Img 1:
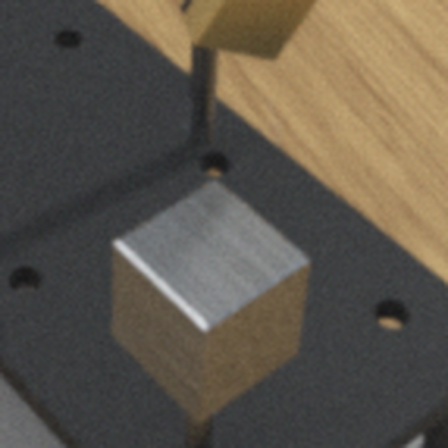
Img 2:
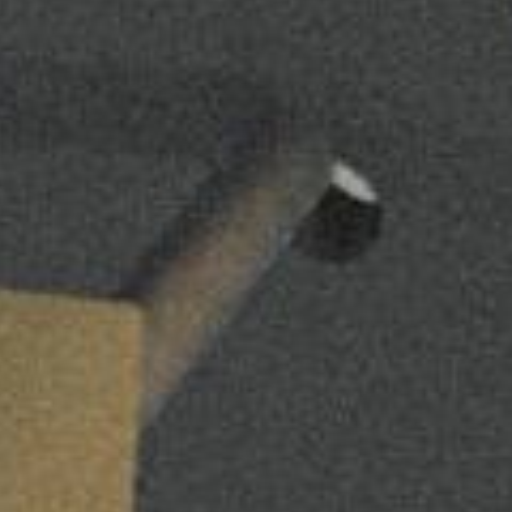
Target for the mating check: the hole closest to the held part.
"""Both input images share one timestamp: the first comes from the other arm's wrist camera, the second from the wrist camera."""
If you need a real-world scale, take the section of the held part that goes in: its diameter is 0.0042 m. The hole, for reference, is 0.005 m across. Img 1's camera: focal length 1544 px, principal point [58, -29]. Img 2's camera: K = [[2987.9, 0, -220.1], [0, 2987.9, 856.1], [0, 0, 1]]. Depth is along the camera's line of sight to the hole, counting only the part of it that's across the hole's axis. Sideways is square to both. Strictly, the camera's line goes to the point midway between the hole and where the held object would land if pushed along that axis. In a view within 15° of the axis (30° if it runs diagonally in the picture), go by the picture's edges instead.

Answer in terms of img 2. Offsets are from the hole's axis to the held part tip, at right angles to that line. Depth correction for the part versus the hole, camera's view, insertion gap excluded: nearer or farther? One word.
farther

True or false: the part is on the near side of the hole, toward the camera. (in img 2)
True

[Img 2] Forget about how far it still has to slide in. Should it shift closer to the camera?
No

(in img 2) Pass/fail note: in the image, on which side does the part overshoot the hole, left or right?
Left

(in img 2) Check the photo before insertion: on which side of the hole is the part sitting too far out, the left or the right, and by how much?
The left, 3 mm
